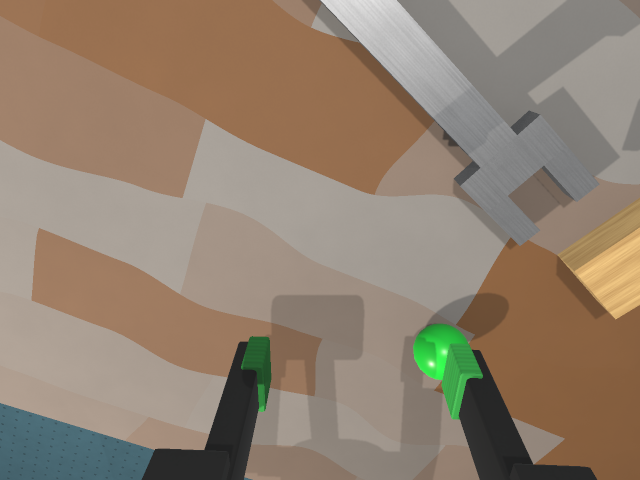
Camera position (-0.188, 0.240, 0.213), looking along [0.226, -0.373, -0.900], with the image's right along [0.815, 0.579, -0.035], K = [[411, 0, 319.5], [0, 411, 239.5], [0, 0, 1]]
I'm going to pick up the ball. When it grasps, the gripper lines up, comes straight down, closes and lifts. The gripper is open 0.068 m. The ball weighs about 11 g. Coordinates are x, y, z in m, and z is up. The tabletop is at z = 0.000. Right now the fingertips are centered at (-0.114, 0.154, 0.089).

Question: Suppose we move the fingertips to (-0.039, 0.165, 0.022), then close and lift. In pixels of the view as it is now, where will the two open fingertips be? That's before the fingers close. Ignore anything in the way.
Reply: (407, 326) and (527, 330)

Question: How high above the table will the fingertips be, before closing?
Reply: 0.022 m

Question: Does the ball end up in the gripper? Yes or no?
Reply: No

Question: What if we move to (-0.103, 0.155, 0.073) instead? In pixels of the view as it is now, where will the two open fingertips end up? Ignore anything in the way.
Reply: (296, 344) and (454, 350)

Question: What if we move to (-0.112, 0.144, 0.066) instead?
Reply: (269, 339) and (419, 344)

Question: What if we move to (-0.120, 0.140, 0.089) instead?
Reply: (238, 374) and (408, 381)

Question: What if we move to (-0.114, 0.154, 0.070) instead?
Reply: (277, 327) and (434, 333)

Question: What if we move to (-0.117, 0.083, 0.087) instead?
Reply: (183, 448) and (331, 454)

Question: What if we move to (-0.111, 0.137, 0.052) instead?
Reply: (267, 331) and (407, 336)

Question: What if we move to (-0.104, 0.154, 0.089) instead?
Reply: (291, 369) and (463, 376)

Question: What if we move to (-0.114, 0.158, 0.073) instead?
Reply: (281, 327) and (442, 333)
